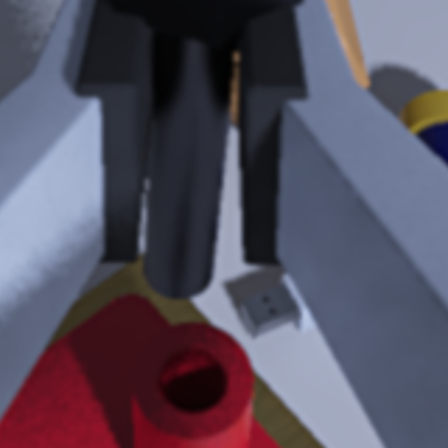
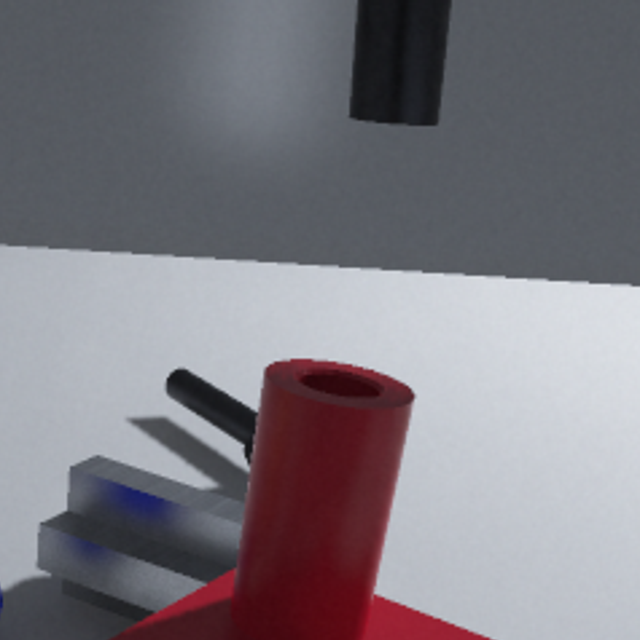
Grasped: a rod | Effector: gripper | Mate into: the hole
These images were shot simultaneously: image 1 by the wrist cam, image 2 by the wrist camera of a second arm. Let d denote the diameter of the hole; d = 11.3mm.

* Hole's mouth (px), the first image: (193, 377)
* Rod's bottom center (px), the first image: (178, 269)
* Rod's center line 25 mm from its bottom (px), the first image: (187, 156)
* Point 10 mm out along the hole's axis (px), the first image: (193, 348)
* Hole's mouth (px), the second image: (339, 382)
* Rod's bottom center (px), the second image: (393, 120)
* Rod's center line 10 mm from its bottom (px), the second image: (402, 26)
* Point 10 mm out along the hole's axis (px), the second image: (352, 309)
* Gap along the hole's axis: 33 mm
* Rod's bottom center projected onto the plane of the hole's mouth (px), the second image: (345, 388)
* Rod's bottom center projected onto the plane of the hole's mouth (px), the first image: (177, 376)
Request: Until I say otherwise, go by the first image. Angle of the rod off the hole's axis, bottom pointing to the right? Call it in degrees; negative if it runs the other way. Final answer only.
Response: -2
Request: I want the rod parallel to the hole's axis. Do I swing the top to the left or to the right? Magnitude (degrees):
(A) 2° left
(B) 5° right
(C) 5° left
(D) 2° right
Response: A
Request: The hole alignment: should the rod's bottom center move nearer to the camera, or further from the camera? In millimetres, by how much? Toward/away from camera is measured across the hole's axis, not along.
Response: 0 mm
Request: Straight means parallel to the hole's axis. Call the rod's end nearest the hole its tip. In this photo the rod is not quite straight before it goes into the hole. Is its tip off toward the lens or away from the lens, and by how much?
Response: Toward the lens, 5°
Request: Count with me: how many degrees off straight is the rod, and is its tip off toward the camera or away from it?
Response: 5 degrees, toward the camera.
